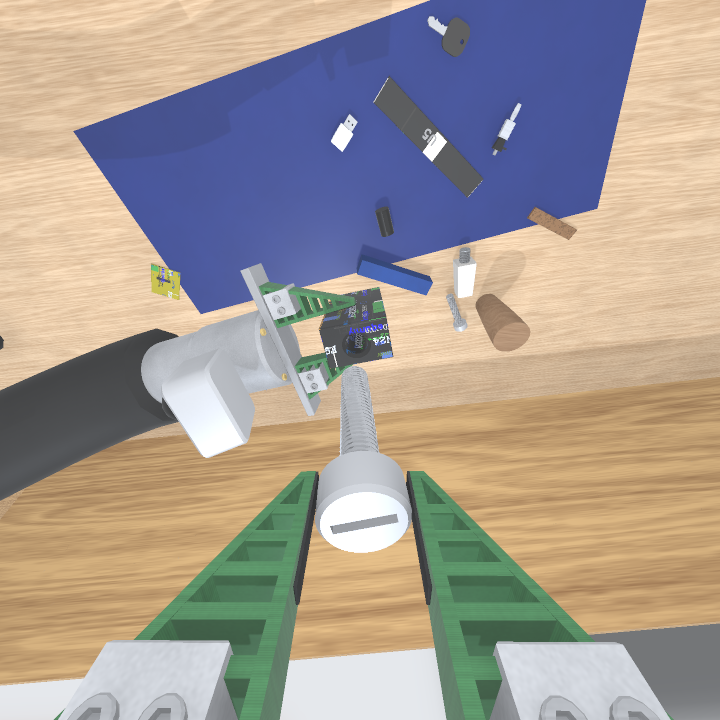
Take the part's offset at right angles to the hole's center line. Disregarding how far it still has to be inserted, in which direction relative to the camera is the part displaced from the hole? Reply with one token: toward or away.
toward
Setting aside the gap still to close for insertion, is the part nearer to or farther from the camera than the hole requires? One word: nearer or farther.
nearer
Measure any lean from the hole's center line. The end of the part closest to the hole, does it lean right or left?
It leans left.
